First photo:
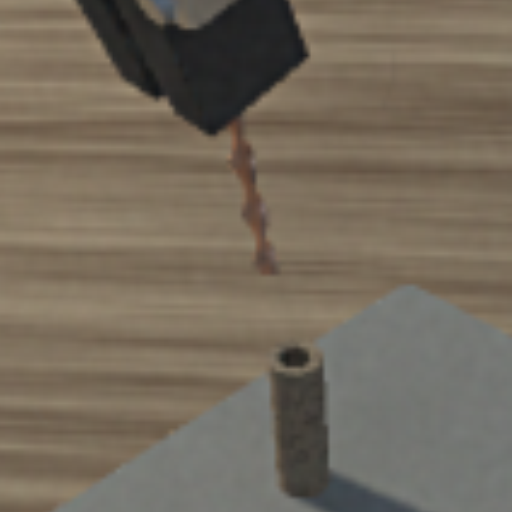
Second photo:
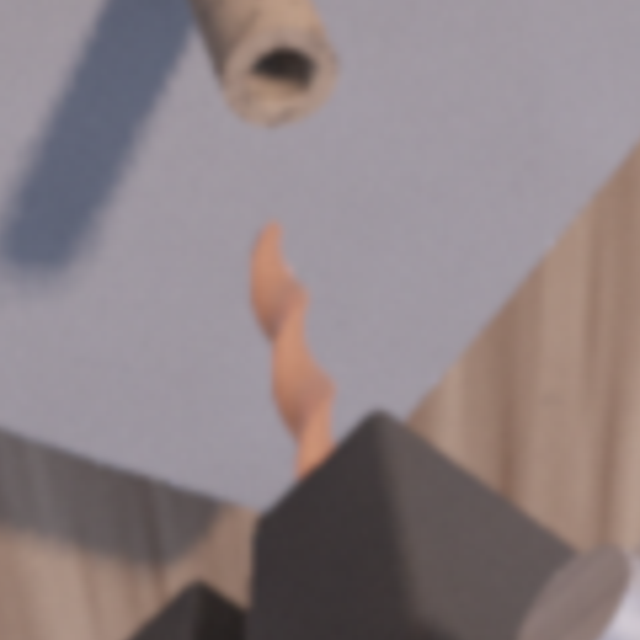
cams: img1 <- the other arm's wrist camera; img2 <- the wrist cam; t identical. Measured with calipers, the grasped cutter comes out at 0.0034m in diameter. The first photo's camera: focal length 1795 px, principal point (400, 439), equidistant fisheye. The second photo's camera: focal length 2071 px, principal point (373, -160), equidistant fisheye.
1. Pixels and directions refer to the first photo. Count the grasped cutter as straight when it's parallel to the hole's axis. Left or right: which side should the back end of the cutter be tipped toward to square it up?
Right
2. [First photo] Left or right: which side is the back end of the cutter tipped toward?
Left
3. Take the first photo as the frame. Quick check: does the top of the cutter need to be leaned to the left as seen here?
No.
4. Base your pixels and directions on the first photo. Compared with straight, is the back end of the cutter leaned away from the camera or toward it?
Toward the camera
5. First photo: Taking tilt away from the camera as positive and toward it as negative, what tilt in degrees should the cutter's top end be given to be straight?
+4°
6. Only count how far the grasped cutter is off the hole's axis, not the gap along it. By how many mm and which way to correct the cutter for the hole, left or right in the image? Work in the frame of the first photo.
3.0 mm right
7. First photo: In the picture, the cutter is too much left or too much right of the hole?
Too much left
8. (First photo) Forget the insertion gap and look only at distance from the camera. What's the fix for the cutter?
Move it away from the camera.
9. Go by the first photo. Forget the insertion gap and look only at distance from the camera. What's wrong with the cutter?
Too close to the camera.
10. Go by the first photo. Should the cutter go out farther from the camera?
Yes
